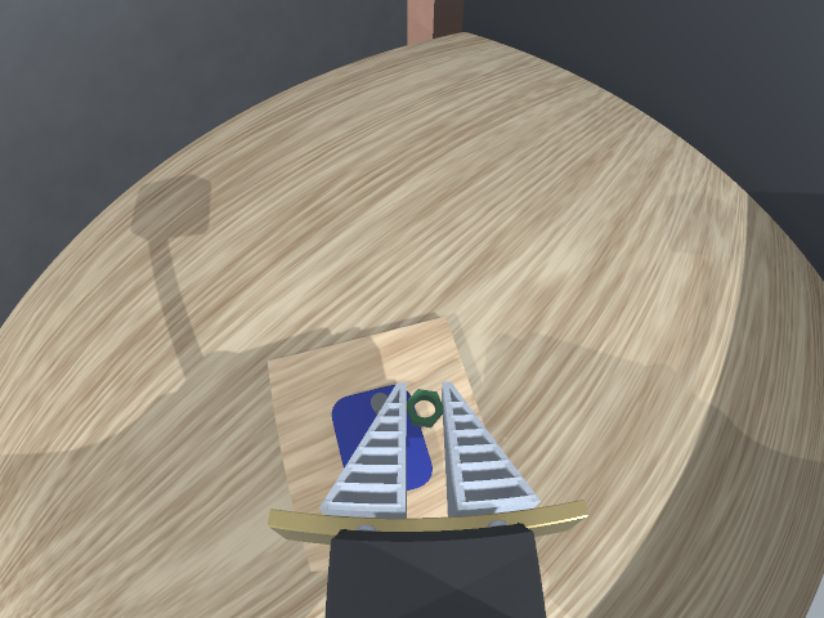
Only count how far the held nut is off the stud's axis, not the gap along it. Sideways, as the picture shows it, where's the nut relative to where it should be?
Too far right

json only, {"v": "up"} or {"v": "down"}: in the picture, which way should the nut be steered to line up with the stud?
{"v": "up"}
